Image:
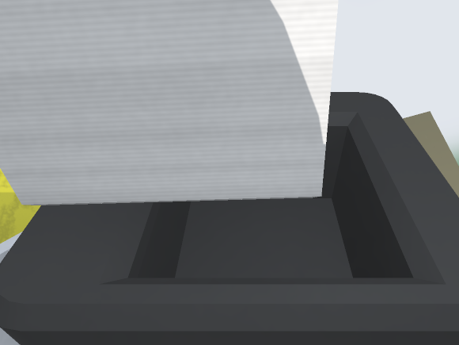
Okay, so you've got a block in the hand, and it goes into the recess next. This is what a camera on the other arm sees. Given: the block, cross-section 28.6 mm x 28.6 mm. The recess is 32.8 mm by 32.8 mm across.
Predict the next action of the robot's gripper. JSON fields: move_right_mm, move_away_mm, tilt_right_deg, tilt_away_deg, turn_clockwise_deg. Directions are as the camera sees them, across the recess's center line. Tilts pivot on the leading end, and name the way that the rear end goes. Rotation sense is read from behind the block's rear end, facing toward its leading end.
{"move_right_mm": 9.7, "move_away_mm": 0.4, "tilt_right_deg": 3, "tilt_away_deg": -6, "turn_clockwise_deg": -1}
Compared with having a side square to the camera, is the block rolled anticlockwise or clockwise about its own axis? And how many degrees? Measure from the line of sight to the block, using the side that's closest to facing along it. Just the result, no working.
Clockwise, 14 degrees
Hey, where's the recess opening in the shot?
[266, 172]
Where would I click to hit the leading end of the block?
[195, 136]
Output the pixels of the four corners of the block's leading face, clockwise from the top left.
[130, 103], [290, 96], [312, 197], [36, 205]
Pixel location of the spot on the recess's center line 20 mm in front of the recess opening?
[271, 32]
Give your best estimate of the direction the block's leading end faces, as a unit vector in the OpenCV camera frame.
[0.05, 0.83, 0.56]
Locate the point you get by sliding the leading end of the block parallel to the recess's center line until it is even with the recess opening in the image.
[201, 177]
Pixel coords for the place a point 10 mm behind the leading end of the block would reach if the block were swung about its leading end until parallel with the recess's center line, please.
[185, 62]
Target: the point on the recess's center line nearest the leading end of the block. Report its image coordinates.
[267, 132]
